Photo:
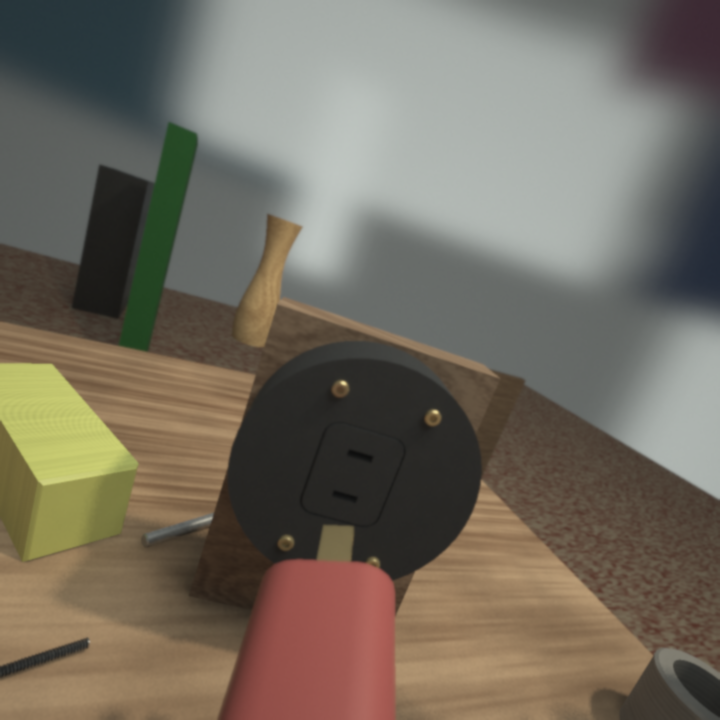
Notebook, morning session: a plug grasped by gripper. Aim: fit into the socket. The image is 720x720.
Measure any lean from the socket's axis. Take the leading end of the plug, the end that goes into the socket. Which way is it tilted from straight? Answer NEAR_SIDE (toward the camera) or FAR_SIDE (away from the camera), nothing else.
NEAR_SIDE

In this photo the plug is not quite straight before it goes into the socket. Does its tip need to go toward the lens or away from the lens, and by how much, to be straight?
Away from the lens, 8°

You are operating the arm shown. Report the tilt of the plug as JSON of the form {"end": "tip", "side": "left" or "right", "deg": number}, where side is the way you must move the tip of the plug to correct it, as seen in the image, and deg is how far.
{"end": "tip", "side": "left", "deg": 7}

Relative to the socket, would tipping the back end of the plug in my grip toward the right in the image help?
Yes

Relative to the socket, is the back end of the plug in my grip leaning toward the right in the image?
No

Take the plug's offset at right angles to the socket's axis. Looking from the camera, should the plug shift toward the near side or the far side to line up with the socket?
Near side

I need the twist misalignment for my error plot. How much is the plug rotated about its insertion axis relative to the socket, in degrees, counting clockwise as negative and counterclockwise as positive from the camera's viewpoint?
19°

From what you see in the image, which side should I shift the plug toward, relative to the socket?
The right
